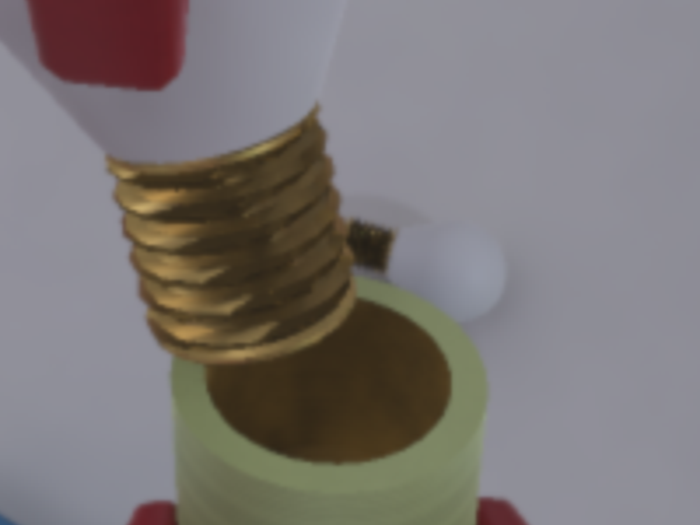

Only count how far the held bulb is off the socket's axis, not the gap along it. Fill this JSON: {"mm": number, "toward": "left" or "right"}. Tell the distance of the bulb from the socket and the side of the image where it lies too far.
{"mm": 4.6, "toward": "left"}
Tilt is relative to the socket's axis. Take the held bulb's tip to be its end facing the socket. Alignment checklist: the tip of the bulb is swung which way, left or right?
right
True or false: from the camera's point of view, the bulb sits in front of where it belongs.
False
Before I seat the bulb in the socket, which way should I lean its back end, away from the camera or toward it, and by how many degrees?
Toward the camera, by 10 degrees.
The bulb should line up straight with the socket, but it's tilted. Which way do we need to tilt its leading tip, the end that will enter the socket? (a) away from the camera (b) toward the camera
a
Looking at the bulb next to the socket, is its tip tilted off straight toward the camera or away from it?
Its tip is tilted off toward the camera.
